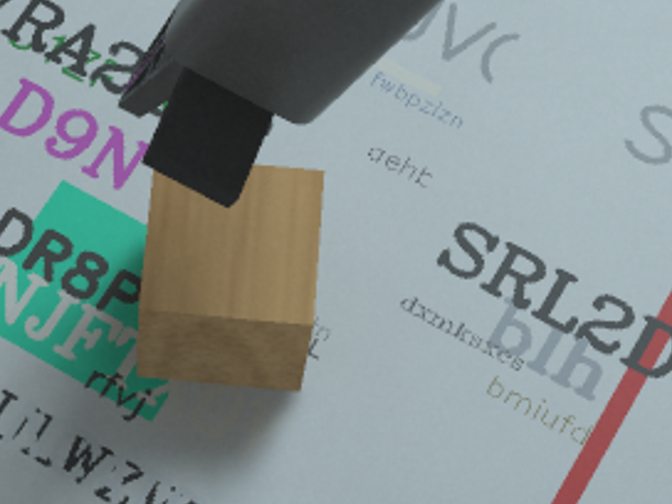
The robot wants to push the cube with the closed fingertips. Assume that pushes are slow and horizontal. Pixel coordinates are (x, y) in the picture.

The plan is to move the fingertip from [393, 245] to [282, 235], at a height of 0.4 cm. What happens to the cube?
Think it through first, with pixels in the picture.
In the picture, it goes mostly left.
The center of mass is at [228, 275]. Projected to the push's height, it's at [225, 302].
The push's line passes above the center of mass.
Pushing left, above the center of mass, turns it counterclockwise.
Answer: It slides, and turns counterclockwise by about 15° (seen from above).
